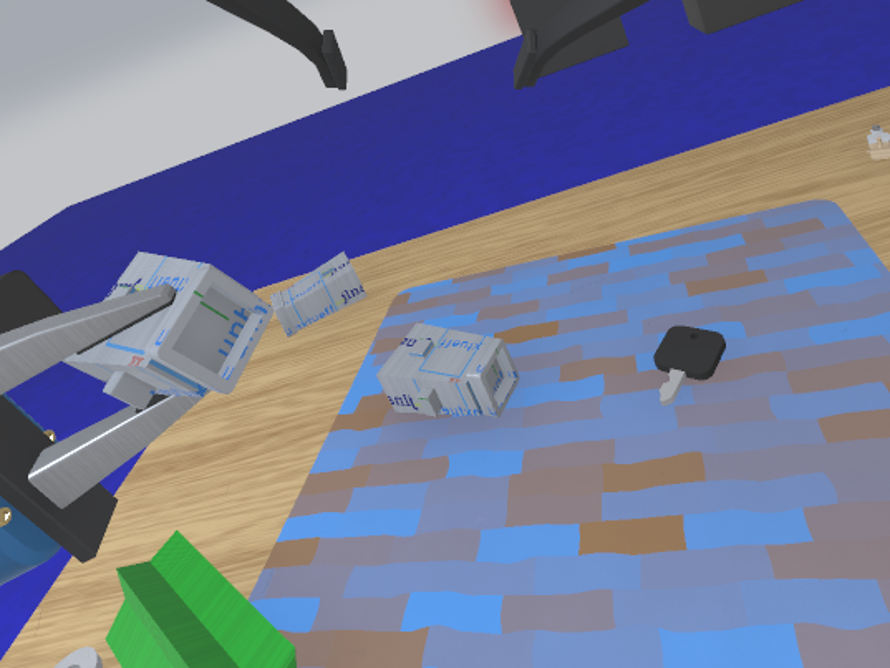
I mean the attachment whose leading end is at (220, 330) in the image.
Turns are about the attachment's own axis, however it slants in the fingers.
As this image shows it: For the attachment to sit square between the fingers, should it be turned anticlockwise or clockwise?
clockwise
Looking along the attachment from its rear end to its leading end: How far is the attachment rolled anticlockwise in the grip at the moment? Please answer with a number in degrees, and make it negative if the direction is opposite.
-14
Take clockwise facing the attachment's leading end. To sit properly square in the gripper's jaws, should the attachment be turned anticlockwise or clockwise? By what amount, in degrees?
14 deg clockwise
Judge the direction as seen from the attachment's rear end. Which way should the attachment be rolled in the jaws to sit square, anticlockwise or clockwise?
anticlockwise
